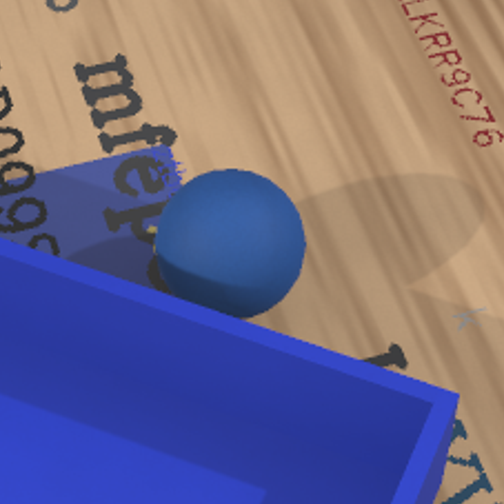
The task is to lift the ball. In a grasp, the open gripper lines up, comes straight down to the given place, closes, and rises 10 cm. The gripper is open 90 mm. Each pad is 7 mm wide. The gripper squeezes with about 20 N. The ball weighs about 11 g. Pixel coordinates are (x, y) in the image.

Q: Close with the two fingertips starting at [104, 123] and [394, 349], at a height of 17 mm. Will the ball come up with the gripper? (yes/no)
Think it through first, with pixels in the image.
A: Way in: clear.
The fingers overlap it by 16 mm from their tips.
Width at the pads: 32 mm
Once gripped, the pads press on it about 10° from head-on.
Weight: about 11 g
Center of mass: [230, 244], 4 mm horizontally from the middle of where it's gripped
The pads can hold that.
Answer: yes
